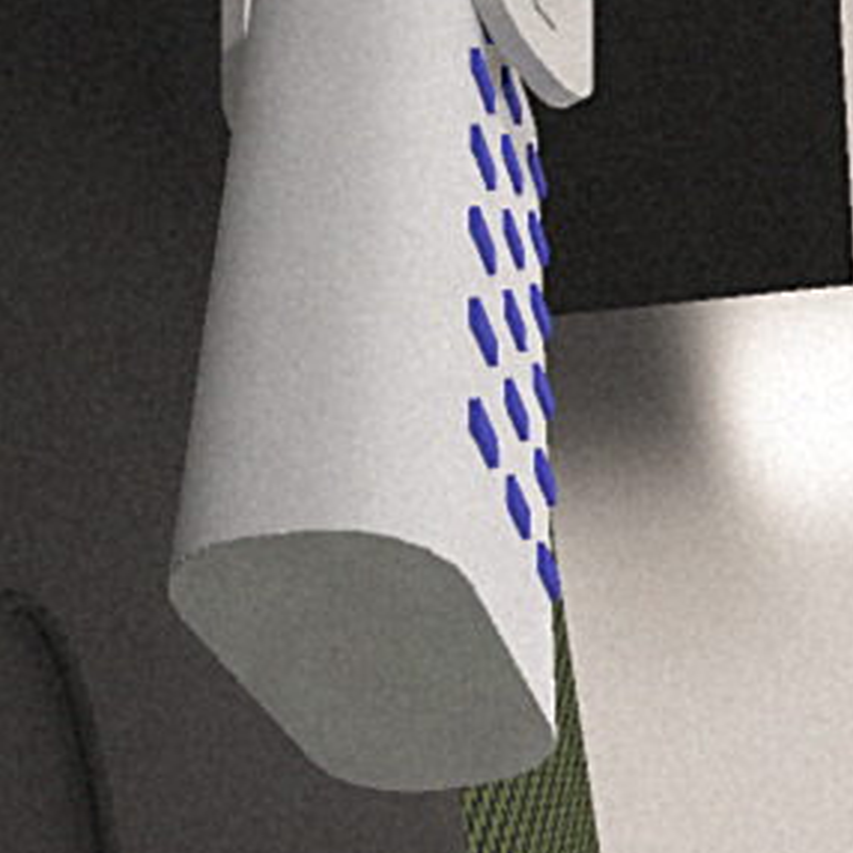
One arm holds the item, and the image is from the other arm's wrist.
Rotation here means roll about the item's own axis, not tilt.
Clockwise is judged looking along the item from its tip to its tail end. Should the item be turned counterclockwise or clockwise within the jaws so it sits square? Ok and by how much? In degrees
24.9 degrees counterclockwise

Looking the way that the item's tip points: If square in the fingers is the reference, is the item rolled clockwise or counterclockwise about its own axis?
Counterclockwise

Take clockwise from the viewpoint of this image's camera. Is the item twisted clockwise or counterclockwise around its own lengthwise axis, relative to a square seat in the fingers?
Clockwise

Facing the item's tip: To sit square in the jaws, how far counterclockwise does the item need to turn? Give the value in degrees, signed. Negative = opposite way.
24.9
